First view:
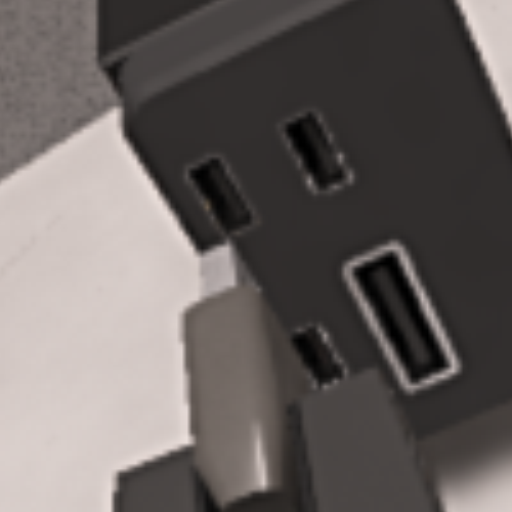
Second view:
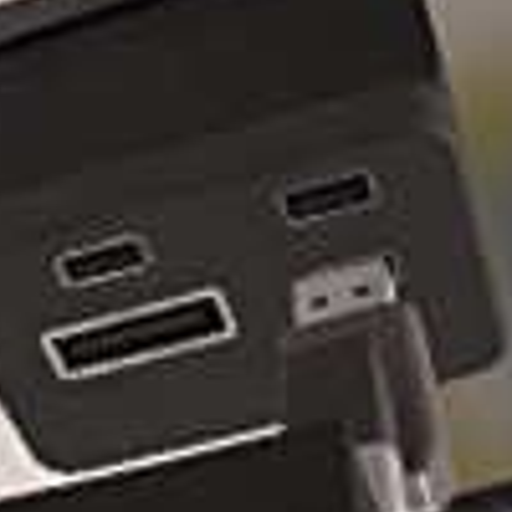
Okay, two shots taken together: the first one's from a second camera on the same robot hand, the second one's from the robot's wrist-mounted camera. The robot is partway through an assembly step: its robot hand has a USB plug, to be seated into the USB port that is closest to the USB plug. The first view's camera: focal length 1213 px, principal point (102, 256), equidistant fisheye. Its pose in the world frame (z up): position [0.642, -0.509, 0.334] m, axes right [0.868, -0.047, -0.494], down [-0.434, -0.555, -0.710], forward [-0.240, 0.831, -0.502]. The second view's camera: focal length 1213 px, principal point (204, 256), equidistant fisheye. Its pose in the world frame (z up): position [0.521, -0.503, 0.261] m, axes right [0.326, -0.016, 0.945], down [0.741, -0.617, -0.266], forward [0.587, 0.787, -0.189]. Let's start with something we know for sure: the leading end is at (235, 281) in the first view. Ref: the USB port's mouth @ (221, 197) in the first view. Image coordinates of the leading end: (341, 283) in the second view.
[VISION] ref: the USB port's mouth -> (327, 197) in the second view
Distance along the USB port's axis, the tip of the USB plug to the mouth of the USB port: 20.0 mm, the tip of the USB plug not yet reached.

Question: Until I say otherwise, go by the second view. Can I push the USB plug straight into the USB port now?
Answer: Yes. It's lined up and straight, so slide it straight in.
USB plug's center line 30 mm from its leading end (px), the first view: (259, 449)
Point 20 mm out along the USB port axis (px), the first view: (235, 282)
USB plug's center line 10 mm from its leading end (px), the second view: (349, 333)
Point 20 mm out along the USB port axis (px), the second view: (341, 283)
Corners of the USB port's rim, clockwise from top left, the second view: (280, 195), (365, 171), (374, 199), (290, 222)
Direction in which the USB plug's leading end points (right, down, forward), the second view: [0.00, -0.58, 0.82]
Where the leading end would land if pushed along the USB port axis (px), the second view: (328, 197)
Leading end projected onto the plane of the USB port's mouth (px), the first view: (221, 196)
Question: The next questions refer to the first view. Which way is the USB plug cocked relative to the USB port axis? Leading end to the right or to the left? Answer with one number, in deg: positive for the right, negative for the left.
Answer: 0
